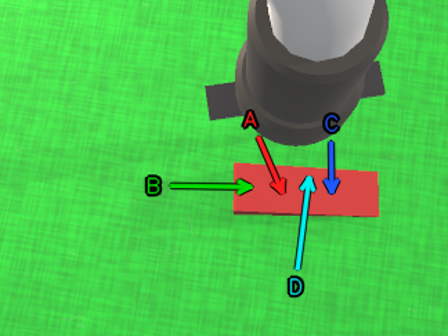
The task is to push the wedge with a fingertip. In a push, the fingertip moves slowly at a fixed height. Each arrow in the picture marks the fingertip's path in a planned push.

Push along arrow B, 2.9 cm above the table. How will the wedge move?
It slides along with almost no turn.
